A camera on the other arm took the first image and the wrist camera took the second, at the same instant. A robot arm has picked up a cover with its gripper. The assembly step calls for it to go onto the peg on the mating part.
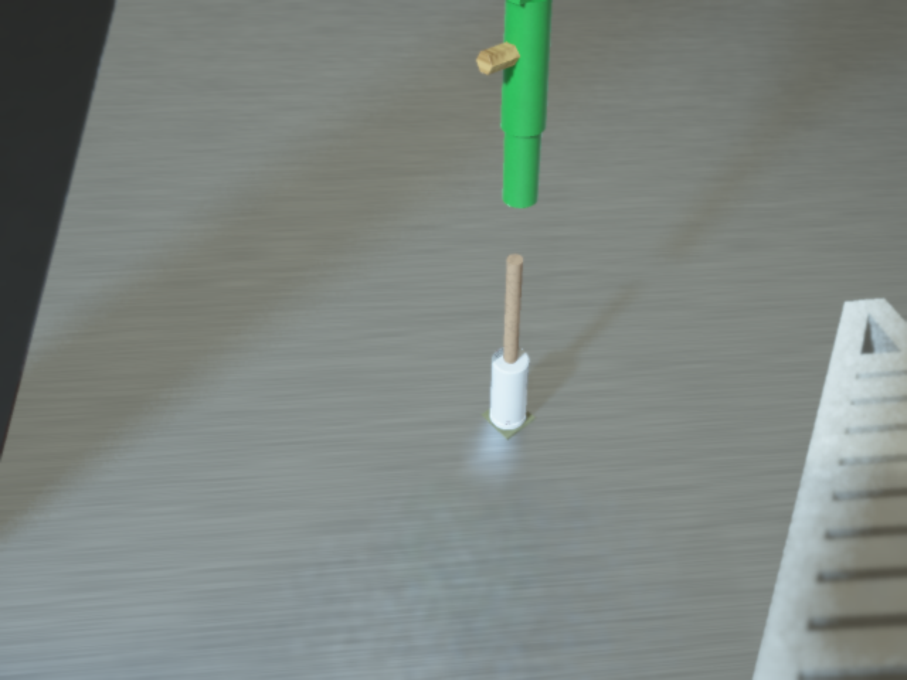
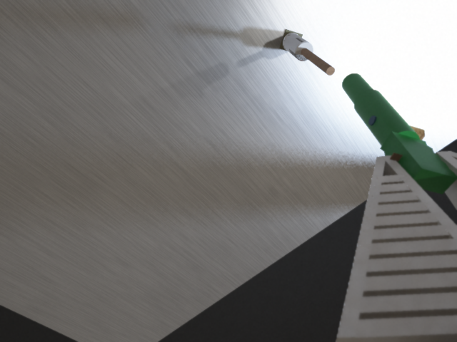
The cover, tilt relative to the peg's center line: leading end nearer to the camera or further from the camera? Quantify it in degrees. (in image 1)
8° nearer

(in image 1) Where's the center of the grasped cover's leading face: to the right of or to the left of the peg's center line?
Right

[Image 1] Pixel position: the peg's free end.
(515, 259)

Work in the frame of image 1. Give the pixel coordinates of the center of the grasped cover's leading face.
(520, 199)

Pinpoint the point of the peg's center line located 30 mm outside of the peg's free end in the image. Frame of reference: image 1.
(518, 180)

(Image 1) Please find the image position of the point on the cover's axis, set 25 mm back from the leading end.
(523, 117)

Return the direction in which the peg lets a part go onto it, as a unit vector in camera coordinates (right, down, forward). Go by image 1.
[0.02, 0.66, 0.75]

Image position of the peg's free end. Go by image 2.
(330, 71)

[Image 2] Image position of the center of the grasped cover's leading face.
(352, 82)

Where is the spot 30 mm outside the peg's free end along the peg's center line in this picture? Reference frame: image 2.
(354, 88)

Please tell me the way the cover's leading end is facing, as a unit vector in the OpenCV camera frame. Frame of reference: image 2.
[0.01, -0.61, 0.80]

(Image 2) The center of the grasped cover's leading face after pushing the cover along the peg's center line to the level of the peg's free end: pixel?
(332, 68)

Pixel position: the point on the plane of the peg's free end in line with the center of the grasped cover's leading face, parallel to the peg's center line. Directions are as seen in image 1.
(517, 262)
